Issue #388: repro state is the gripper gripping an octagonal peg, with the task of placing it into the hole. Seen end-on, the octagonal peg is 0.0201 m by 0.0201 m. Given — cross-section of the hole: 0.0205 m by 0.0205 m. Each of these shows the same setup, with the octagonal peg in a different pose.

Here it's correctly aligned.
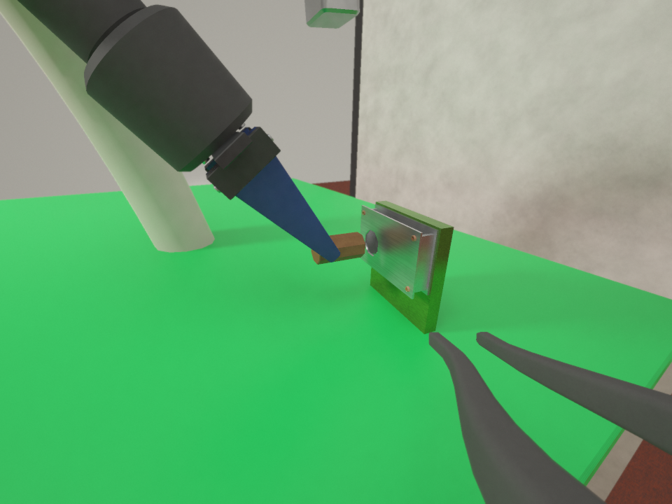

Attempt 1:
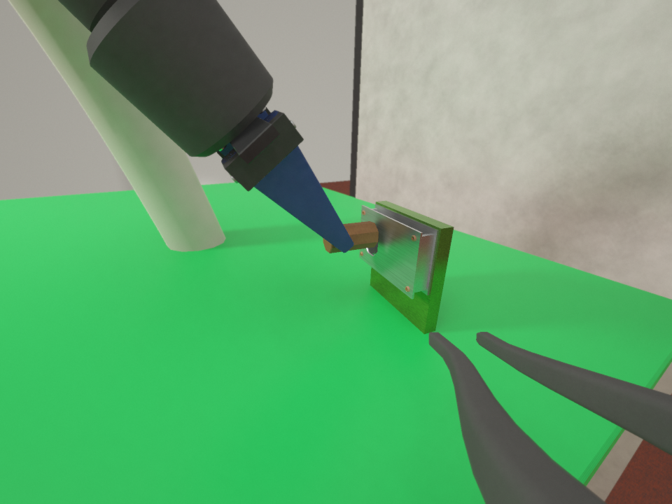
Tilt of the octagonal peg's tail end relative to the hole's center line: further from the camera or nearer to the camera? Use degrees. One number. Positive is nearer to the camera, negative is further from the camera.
-2.1
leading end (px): [372, 234]
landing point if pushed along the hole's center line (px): [376, 233]
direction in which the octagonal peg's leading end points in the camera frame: [0.93, -0.13, 0.34]

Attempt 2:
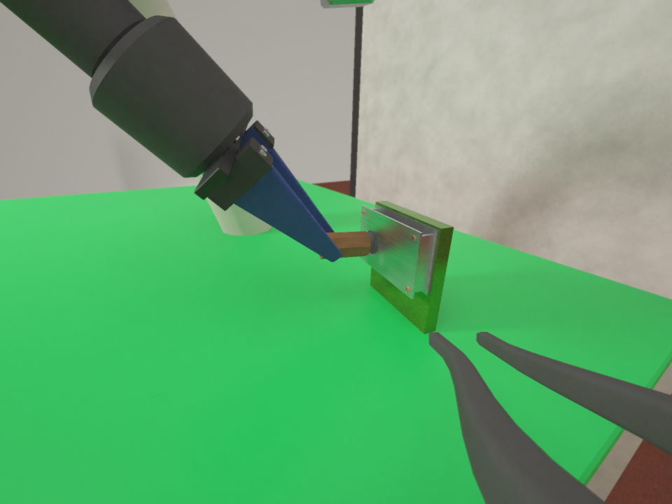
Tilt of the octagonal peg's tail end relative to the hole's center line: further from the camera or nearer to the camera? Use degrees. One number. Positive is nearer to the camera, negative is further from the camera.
-4.1
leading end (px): [365, 243]
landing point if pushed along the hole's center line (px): [371, 242]
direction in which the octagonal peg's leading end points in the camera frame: [0.95, -0.06, 0.31]

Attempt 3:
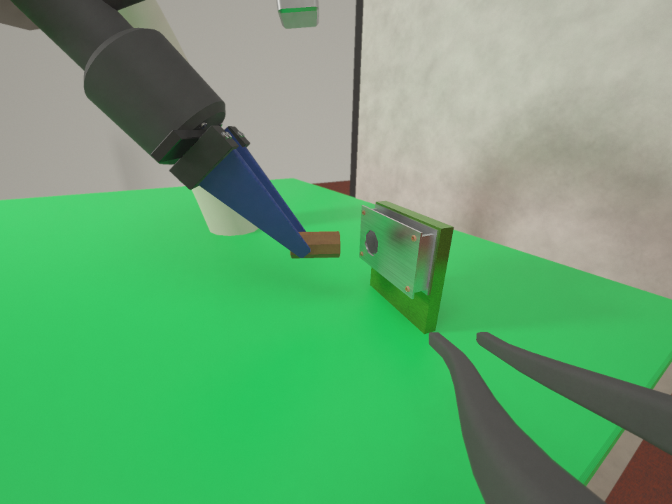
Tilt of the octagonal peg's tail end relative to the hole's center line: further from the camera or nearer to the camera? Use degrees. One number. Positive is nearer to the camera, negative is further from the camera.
-18.8
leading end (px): [339, 244]
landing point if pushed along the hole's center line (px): [369, 239]
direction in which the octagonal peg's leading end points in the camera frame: [1.00, -0.02, 0.06]

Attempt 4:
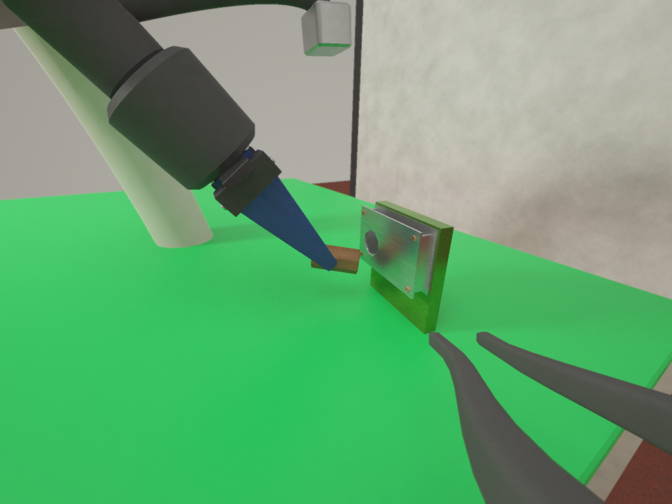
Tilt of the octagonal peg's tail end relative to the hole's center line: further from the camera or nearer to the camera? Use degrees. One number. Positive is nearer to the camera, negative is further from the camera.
-22.8
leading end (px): [358, 261]
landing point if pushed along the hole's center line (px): [369, 259]
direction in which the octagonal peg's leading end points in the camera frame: [0.99, 0.15, -0.02]

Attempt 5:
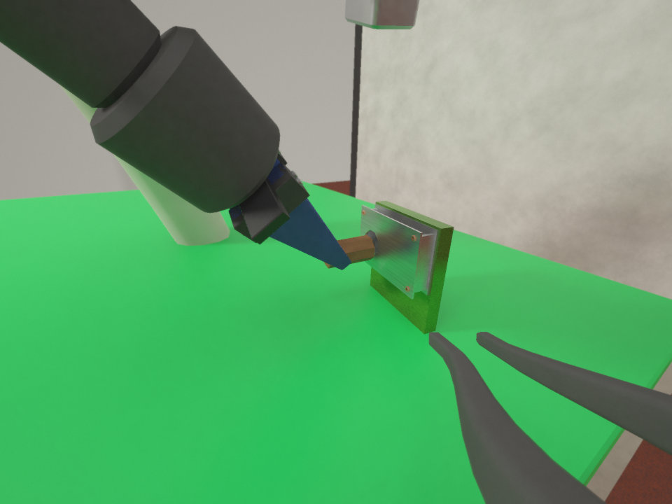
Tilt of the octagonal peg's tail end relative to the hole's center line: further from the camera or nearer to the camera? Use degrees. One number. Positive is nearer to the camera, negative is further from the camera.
-3.7
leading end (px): [369, 247]
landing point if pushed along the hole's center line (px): [370, 247]
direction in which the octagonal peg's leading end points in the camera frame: [0.93, -0.18, 0.32]

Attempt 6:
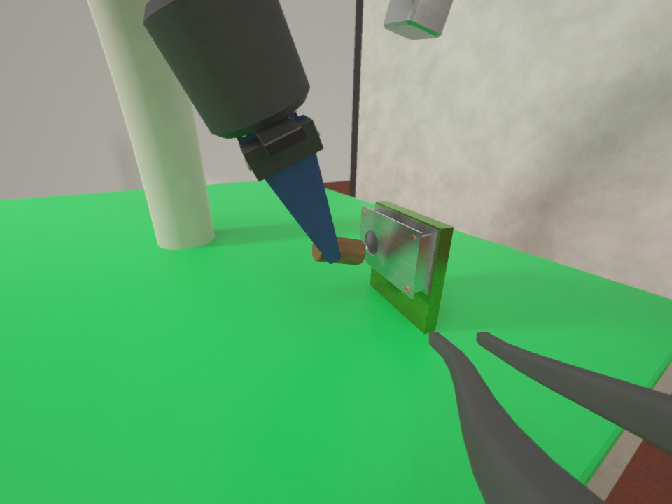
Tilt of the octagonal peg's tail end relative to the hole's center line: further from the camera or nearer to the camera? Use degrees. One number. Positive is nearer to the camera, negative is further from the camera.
6.4
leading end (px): [359, 252]
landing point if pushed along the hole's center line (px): [370, 250]
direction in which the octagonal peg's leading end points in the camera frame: [0.88, 0.10, 0.46]

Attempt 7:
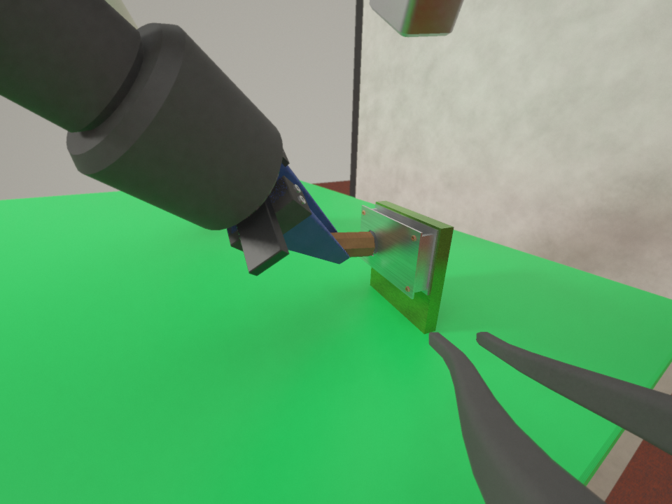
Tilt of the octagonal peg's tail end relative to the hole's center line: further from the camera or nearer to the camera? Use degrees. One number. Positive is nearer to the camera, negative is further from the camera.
-2.4
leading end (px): [369, 244]
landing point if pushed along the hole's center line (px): [372, 243]
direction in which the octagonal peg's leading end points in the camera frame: [0.94, -0.05, 0.34]
